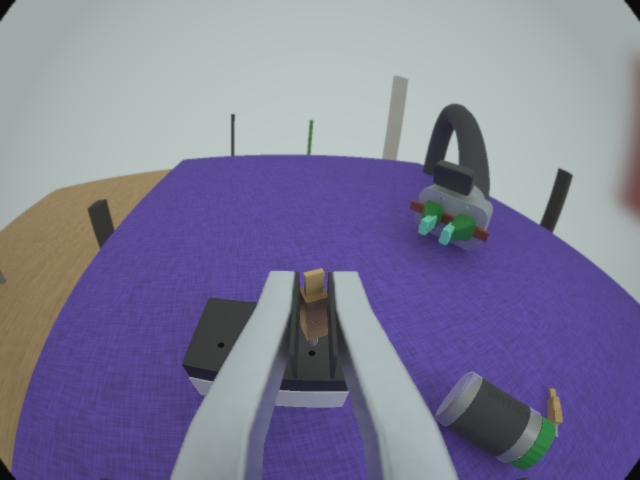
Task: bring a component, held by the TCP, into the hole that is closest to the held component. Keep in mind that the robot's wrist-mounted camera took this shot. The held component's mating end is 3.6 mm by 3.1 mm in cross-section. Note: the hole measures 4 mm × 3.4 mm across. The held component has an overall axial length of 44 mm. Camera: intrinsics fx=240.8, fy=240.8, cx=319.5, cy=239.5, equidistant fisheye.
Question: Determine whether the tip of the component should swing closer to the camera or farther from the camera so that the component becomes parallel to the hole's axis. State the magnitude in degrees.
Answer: 5 deg closer

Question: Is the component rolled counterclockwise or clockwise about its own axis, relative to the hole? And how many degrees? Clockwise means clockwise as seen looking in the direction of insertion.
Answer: Hard to tell from this view: somewhere between 8 deg clockwise and 32 deg counterclockwise. A closer look or another angle would help.

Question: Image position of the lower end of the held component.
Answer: (313, 343)

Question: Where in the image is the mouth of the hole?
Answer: (311, 353)

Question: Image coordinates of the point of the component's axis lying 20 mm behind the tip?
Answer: (313, 317)

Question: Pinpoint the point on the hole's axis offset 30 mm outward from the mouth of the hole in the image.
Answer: (316, 313)

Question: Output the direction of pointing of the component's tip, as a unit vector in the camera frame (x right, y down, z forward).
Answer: [-0.02, 0.83, 0.56]

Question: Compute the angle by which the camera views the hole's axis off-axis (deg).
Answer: 33

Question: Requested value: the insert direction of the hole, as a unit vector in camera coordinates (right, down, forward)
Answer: [-0.09, 0.87, 0.49]

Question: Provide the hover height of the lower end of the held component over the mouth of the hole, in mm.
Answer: 10.7

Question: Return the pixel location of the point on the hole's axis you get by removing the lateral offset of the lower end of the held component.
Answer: (313, 340)

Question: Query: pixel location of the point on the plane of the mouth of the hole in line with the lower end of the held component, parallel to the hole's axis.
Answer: (312, 355)
